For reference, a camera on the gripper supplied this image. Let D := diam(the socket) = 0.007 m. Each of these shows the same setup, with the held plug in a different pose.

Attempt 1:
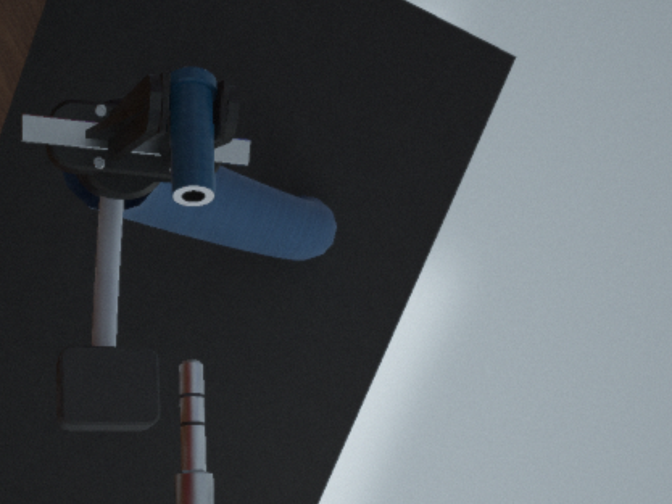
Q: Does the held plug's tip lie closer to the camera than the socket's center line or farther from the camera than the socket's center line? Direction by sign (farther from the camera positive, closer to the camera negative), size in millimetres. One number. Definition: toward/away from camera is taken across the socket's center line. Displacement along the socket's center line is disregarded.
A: -4.1

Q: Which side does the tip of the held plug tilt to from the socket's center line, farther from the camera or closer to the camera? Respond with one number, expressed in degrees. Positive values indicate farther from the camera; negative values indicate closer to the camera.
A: 0.0

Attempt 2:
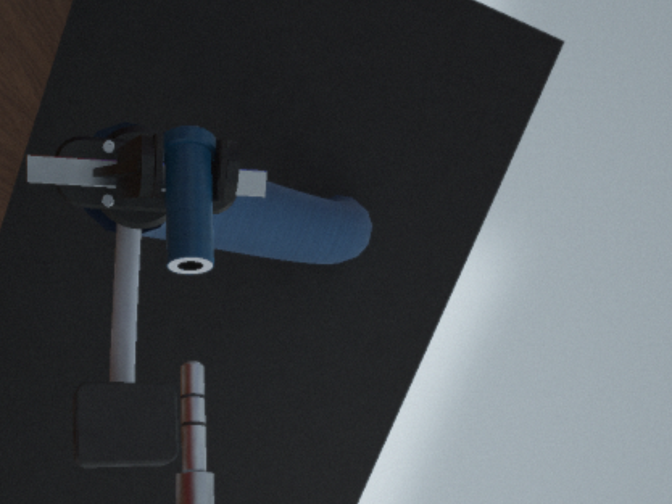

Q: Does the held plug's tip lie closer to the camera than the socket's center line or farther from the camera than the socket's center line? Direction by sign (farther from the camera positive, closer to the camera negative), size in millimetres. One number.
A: +7.8

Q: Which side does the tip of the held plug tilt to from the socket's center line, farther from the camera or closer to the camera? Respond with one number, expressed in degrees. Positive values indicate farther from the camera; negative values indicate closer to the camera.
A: +3.4

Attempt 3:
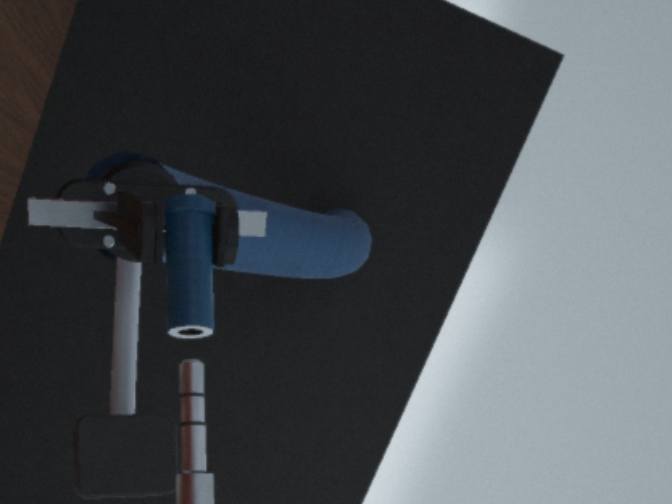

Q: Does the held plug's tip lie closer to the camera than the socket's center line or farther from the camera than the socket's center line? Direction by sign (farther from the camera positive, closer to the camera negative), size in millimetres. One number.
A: 0.0

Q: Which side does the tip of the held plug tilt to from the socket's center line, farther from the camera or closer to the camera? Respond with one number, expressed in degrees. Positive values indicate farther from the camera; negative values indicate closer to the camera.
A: 0.0

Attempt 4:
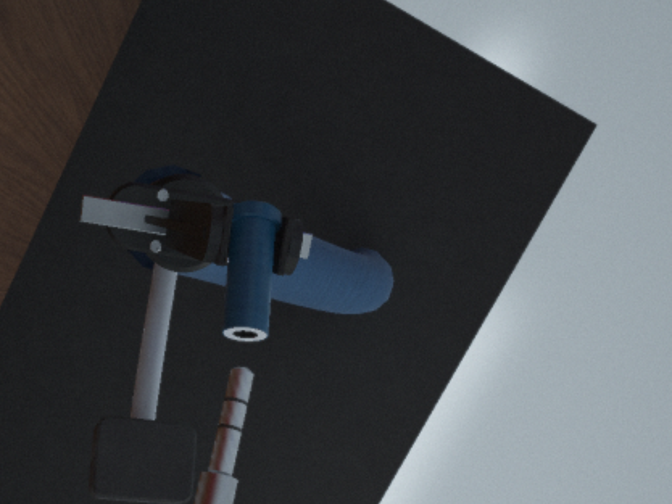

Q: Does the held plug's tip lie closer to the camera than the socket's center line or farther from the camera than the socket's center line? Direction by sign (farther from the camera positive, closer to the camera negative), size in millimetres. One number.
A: +1.9

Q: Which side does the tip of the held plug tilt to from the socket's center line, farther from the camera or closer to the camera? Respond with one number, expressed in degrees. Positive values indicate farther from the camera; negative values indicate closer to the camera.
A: +3.3

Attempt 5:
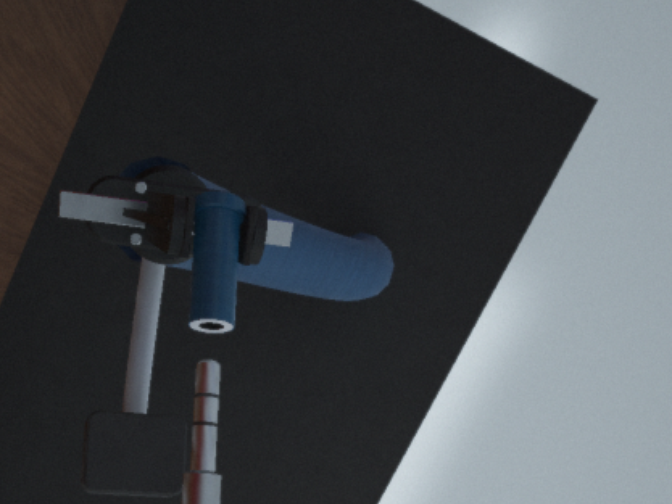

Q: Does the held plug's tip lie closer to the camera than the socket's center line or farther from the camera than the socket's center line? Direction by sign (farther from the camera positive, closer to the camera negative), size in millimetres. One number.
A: -1.3

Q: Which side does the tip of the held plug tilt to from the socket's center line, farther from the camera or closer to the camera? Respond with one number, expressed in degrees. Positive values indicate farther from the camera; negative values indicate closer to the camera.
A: -0.7

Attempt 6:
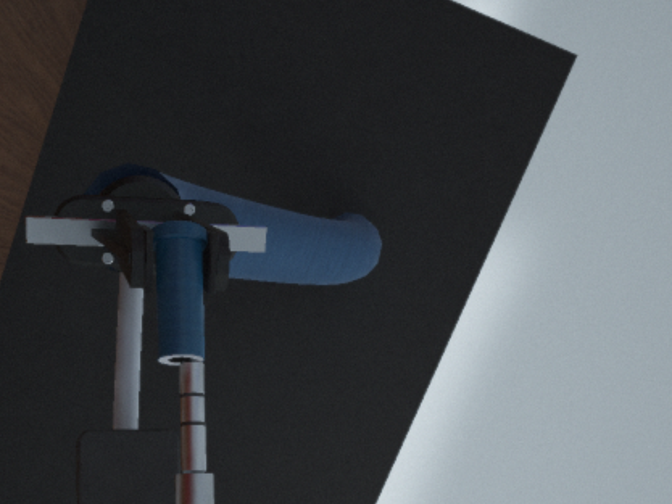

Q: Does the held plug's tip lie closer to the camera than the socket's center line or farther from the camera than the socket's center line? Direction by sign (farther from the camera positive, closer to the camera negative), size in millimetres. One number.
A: +1.0

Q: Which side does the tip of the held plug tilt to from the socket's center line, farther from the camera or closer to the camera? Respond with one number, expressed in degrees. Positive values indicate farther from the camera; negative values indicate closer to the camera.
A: 0.0

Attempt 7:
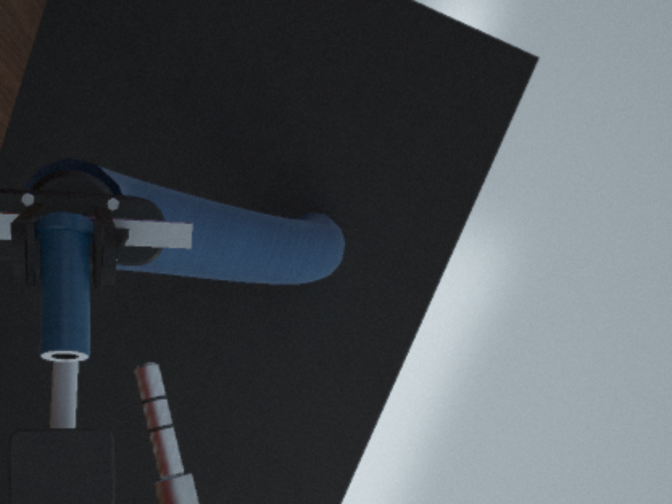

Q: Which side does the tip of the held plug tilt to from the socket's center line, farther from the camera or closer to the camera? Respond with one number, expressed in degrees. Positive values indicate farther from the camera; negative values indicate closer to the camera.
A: -3.6

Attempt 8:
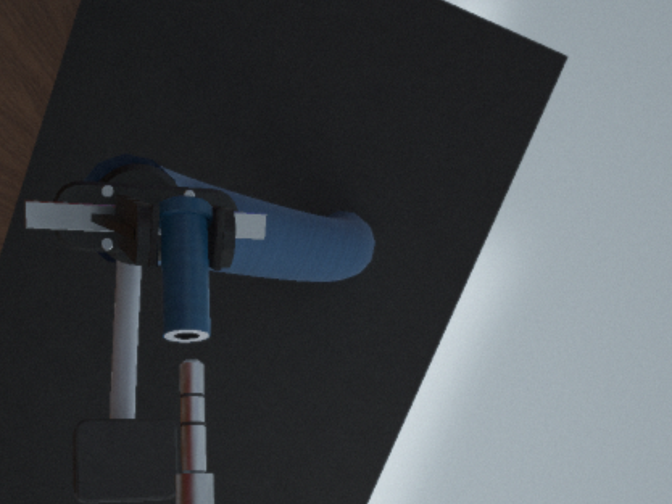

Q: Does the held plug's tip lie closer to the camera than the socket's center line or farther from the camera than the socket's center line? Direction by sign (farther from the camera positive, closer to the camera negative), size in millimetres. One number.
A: +3.2

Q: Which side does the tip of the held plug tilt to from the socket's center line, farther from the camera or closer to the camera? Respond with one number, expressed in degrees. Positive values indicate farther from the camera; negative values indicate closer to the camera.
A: +0.4
